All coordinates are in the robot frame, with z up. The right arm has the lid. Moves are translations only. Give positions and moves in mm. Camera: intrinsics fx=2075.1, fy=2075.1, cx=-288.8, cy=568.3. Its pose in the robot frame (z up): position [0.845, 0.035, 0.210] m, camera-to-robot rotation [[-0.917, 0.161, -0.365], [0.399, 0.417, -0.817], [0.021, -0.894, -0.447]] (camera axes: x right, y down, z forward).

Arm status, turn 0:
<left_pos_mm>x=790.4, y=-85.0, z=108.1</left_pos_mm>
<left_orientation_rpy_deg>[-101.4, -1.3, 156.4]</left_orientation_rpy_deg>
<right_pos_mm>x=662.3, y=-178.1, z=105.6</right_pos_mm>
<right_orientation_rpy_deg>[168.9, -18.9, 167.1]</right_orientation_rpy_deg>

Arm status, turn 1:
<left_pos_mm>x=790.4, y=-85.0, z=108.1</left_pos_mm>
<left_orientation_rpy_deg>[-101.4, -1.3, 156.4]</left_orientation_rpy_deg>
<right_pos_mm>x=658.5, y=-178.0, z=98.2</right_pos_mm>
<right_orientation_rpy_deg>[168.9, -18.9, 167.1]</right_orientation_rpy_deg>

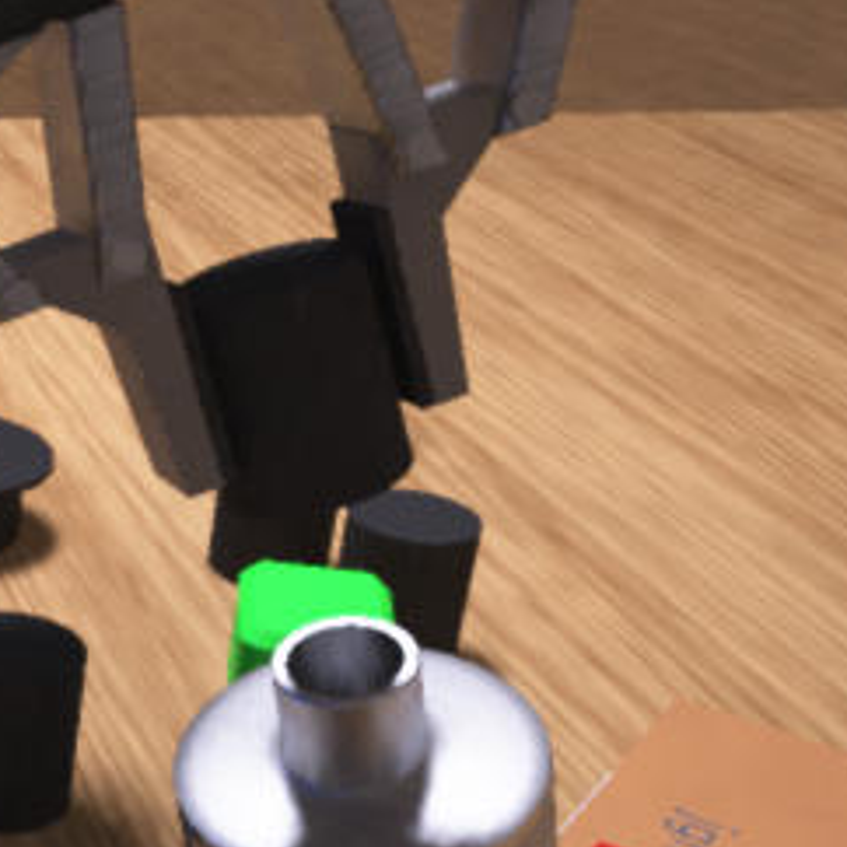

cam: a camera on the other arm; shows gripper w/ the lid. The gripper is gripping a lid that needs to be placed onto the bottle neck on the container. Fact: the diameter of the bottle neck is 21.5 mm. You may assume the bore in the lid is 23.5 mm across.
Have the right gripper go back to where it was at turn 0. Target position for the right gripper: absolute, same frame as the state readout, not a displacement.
x=662.3, y=-178.1, z=105.6
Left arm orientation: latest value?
[-101.4, -1.3, 156.4]
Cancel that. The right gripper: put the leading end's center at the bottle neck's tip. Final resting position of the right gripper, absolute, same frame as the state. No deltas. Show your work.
Now at x=658.5, y=-178.0, z=98.2
Move by x=-8.9, y=2.1, z=-29.8
x: 658.5 - 8.9 = 649.6
y: -178.0 + 2.1 = -175.9
z: 98.2 - 29.8 = 68.4
Final answer: x=649.6, y=-175.9, z=68.4
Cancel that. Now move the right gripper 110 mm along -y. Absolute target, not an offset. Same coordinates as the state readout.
x=658.5, y=-288.0, z=98.2
